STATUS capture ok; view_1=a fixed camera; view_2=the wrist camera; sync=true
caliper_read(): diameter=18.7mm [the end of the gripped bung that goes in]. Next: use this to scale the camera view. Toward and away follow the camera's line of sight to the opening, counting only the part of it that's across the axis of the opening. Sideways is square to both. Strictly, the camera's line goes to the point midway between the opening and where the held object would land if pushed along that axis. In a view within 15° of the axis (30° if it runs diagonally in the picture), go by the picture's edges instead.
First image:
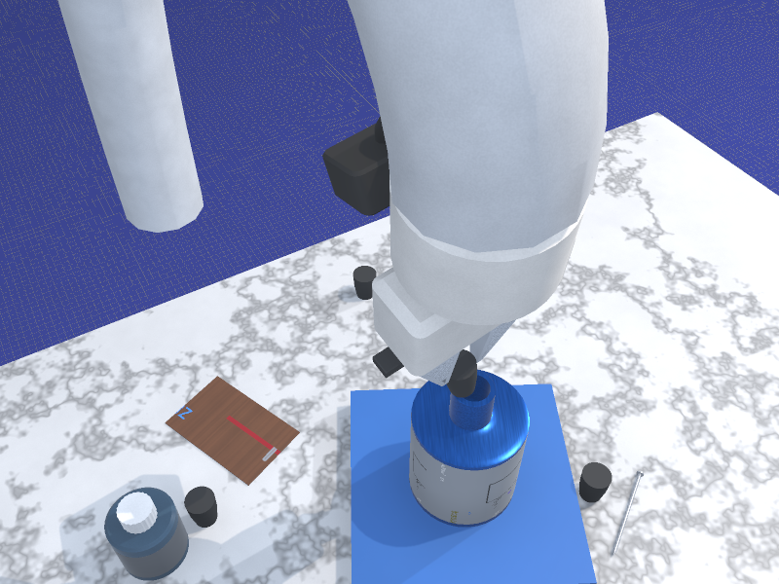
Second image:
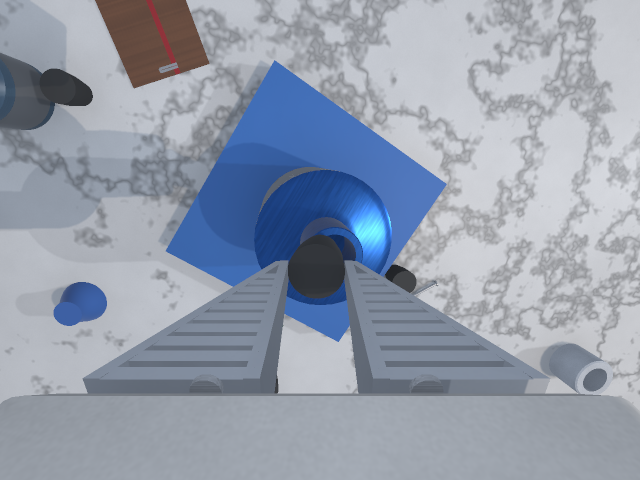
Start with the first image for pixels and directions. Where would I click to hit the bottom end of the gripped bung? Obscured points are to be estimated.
[462, 386]
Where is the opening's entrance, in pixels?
[473, 387]
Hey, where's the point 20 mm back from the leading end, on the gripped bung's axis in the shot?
[459, 368]
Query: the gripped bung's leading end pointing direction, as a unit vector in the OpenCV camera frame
[0.15, 0.59, 0.80]
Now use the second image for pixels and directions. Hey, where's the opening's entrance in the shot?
[334, 256]
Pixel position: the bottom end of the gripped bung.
[320, 252]
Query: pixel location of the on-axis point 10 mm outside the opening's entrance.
[338, 263]
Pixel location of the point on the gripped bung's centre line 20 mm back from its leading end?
[316, 268]
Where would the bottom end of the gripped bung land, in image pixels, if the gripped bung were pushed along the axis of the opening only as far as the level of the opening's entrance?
[319, 250]
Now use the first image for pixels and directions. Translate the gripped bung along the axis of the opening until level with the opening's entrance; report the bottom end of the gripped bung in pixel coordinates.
[461, 389]
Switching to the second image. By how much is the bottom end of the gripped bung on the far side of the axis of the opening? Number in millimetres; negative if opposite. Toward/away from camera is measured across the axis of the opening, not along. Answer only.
-6
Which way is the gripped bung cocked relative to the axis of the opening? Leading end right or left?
Right
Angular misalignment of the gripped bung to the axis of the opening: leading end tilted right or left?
Right
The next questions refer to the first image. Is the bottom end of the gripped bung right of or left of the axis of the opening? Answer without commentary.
Left
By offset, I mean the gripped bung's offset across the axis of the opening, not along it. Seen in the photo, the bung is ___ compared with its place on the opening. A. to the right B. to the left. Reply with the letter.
B
